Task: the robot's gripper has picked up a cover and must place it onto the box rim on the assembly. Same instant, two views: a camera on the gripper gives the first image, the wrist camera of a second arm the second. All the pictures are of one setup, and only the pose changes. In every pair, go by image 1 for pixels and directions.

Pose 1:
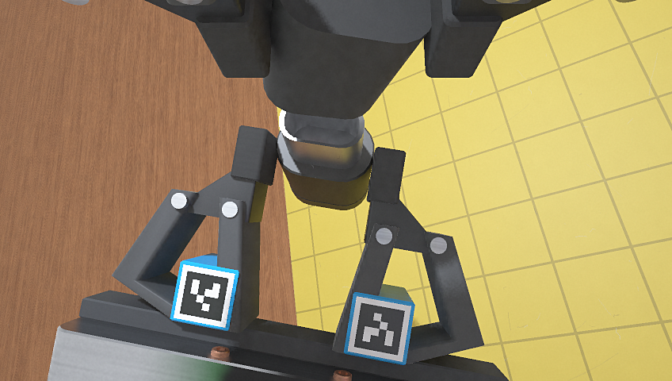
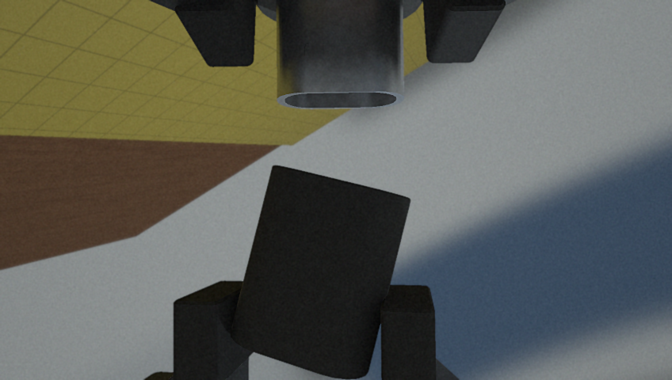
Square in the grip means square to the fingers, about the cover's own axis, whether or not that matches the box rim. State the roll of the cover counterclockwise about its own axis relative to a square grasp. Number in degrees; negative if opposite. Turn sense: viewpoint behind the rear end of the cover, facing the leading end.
0
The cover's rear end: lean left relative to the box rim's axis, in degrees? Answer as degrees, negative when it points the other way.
-14
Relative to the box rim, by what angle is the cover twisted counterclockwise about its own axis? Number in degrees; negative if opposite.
9
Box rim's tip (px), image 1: [321, 122]
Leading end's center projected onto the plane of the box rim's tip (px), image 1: [323, 112]
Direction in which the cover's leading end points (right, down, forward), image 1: [-0.23, 0.22, 0.95]

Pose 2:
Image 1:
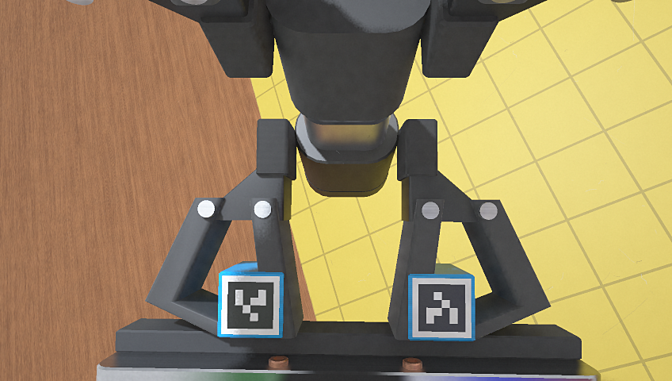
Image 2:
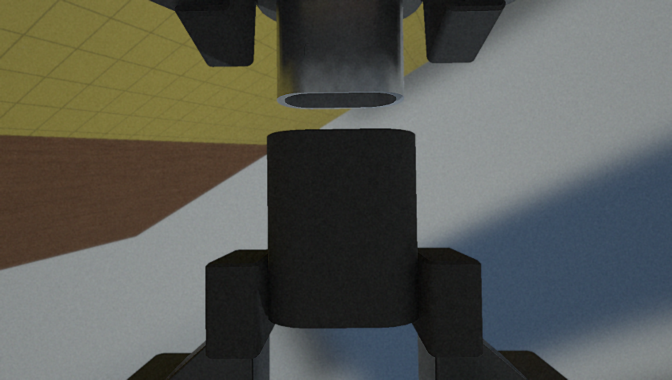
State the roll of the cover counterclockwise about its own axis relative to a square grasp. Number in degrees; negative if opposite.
0
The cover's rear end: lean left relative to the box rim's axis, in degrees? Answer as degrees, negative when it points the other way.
0
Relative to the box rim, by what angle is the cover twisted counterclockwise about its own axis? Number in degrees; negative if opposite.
0
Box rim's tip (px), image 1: [346, 101]
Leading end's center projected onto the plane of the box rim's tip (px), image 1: [346, 101]
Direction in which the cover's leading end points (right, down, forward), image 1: [0.02, 0.26, 0.96]
